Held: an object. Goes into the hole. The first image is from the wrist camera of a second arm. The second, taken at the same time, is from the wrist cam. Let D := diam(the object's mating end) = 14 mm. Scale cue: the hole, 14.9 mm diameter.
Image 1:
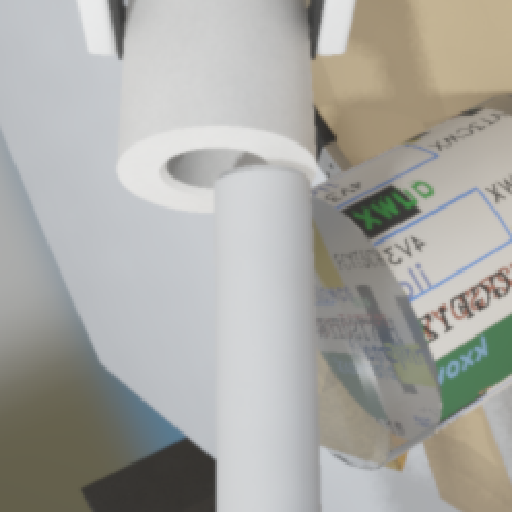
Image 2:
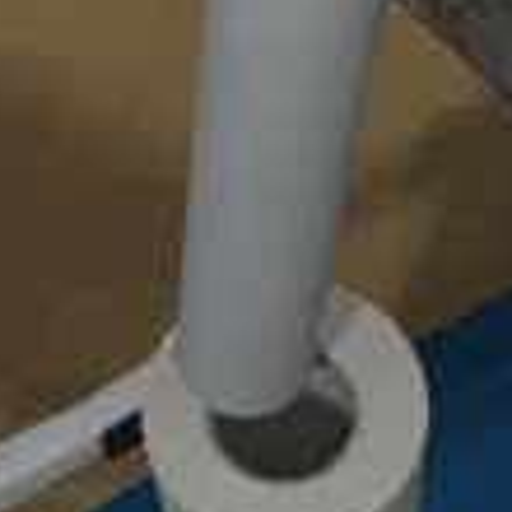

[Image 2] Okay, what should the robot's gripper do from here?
Swing the object's tail end 7 degrees to the left and 4 degrees nearer to the camera, pivoting on its tip. Move the object 3.5 mm to the right and 5.5 mm nearer to the camera. Then push it straight in.
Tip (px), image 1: (261, 178)
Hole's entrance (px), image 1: (216, 173)
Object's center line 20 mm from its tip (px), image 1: (265, 314)
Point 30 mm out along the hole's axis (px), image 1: (216, 374)
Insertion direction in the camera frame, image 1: [0.00, -0.84, 0.54]
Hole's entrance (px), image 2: (284, 408)
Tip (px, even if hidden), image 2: (243, 358)
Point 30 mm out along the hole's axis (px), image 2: (273, 296)
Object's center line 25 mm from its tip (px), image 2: (260, 241)
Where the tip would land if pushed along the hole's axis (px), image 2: (243, 362)
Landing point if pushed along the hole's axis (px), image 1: (261, 171)
